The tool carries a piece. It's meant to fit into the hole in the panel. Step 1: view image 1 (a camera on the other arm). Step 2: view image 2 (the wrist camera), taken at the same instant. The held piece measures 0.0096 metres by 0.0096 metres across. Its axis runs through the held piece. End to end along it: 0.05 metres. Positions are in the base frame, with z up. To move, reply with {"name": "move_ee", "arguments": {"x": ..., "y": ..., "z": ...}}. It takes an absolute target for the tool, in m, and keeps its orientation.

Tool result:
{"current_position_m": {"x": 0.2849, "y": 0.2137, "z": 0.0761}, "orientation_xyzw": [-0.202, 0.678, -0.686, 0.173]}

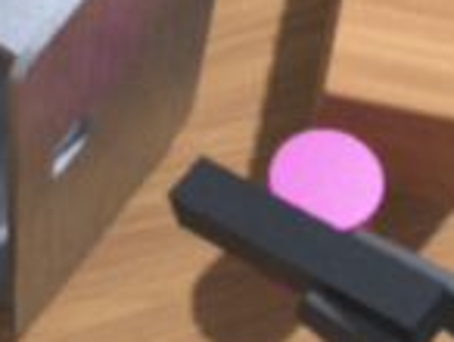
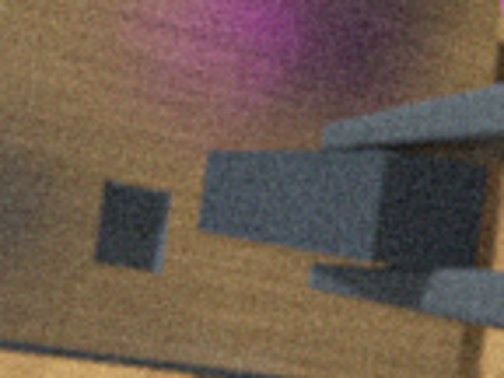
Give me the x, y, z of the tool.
{"x": 0.2849, "y": 0.2137, "z": 0.0761}
